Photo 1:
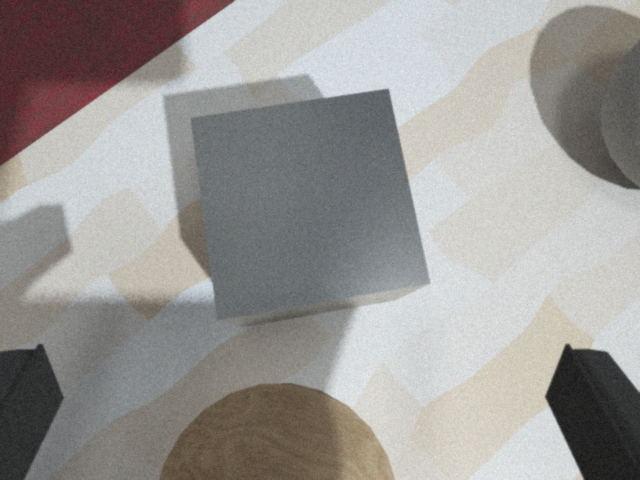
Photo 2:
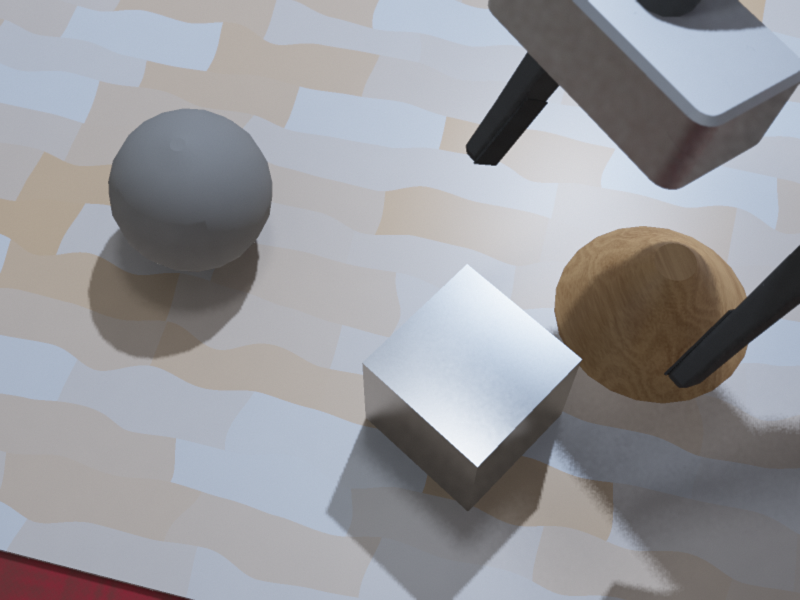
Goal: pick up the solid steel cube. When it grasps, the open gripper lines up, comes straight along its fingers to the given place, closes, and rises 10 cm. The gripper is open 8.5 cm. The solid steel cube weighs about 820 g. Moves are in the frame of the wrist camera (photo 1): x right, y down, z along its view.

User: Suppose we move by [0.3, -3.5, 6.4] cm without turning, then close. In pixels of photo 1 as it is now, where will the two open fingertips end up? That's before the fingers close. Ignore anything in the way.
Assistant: [176, 194] and [464, 196]

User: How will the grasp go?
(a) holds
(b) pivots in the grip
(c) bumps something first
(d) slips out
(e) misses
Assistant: a

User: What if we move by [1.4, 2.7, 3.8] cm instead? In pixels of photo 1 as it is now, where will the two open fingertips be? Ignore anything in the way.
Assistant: [195, 443] and [542, 441]

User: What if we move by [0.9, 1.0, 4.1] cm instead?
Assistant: [178, 368] and [516, 368]
